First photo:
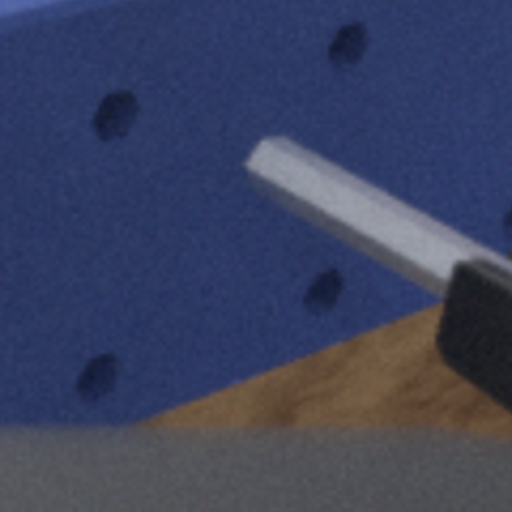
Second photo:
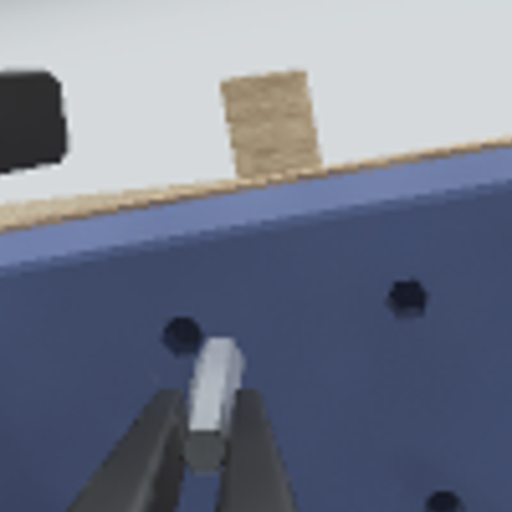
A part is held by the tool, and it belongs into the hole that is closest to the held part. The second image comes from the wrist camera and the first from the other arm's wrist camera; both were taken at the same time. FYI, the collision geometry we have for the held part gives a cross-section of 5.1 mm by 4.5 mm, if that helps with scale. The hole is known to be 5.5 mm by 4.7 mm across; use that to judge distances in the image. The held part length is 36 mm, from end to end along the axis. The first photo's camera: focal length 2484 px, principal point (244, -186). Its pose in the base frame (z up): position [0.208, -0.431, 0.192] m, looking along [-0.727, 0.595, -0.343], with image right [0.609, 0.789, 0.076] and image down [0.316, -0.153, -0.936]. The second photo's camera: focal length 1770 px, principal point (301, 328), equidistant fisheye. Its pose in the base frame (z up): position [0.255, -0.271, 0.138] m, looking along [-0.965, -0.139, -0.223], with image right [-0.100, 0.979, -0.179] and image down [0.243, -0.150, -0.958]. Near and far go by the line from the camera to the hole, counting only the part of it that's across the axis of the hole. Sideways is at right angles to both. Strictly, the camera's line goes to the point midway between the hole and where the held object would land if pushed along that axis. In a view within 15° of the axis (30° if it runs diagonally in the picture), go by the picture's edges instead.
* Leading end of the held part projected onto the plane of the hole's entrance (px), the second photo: (232, 330)
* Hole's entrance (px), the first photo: (116, 116)
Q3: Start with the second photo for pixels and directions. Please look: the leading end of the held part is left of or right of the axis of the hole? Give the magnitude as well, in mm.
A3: Right, 5 mm
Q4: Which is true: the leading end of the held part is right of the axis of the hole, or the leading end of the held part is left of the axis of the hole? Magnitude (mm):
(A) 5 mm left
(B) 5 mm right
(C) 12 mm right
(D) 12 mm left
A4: B
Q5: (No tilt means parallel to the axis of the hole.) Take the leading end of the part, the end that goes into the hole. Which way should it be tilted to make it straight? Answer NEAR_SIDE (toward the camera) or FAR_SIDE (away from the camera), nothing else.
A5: NEAR_SIDE
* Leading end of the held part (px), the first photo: (264, 161)
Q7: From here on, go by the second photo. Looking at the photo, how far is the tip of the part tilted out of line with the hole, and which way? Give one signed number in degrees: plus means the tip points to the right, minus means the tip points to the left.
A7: -3°
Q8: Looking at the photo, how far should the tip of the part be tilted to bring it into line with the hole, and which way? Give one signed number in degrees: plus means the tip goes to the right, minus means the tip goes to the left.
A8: 3°
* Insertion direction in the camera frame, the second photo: [0.07, -0.24, 0.97]
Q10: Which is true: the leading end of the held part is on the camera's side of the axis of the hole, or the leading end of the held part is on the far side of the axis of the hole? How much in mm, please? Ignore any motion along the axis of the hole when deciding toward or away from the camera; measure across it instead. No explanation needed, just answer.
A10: Camera's side, 3 mm
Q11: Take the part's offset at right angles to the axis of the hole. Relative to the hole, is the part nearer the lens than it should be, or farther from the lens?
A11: Nearer
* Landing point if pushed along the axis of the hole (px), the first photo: (171, 101)
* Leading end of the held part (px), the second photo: (220, 357)
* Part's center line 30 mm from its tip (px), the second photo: (207, 432)
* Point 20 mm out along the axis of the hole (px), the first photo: (262, 212)
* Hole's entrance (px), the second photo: (182, 336)
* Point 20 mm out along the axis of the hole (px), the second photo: (158, 381)
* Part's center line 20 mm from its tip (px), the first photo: (436, 258)
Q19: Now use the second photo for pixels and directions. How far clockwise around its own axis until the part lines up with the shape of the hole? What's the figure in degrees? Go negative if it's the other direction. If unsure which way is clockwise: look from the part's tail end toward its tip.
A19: -10
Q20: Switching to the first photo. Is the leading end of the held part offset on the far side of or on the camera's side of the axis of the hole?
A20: Far side
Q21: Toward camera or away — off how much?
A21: 5 mm away from the camera.
